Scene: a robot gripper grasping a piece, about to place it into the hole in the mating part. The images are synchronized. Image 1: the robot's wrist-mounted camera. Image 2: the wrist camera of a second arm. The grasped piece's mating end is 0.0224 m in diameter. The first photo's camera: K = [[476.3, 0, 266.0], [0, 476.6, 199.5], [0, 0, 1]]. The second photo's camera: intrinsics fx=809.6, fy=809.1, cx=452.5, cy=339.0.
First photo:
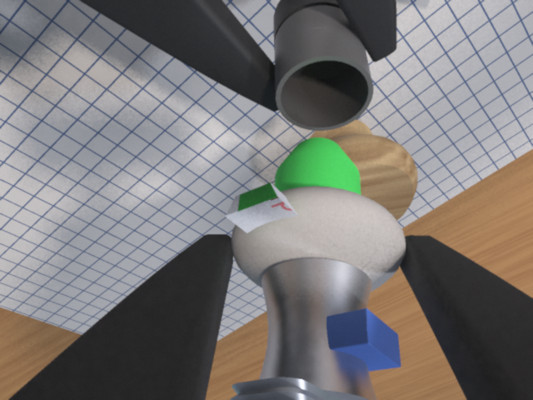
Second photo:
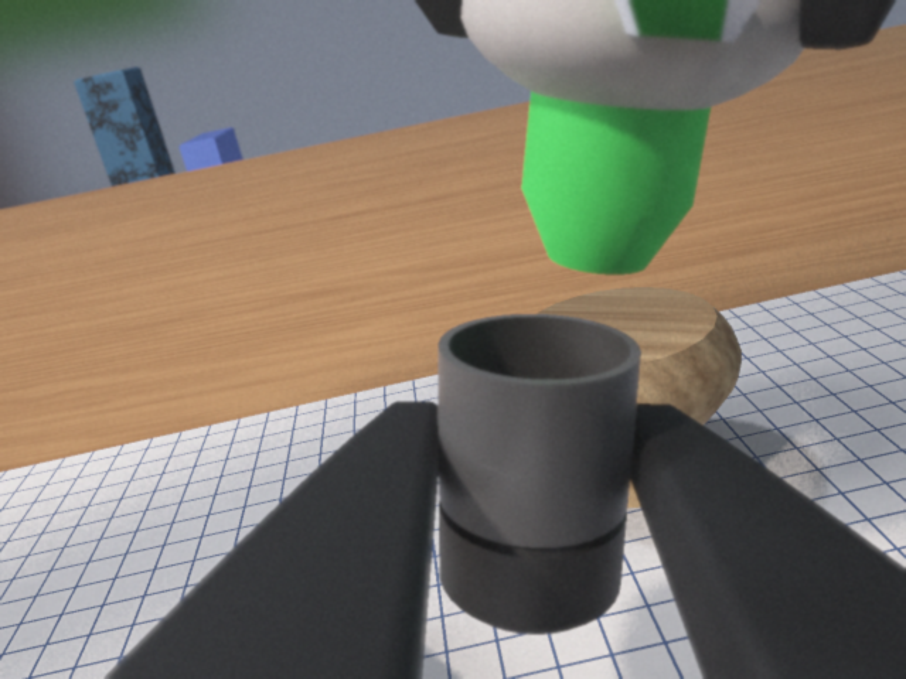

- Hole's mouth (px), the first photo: (324, 96)
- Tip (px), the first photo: (317, 154)
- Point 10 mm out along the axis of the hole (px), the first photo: (327, 123)
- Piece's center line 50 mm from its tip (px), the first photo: (315, 327)
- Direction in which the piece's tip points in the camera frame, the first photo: [0.07, -0.80, 0.59]
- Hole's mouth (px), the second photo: (538, 345)
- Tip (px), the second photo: (597, 259)
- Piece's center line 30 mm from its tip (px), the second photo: (630, 23)
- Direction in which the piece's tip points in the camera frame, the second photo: [-0.06, 0.92, 0.39]
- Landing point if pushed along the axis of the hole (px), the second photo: (593, 320)
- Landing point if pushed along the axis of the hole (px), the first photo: (315, 131)
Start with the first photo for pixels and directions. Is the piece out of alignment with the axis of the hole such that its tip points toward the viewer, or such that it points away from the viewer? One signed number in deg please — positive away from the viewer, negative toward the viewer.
1
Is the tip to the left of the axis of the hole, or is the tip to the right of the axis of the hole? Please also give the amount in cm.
Left, 0.35 cm
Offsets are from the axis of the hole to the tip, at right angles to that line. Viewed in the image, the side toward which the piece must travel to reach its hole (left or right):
Right
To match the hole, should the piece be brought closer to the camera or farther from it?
Closer
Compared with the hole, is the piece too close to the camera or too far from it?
Too far
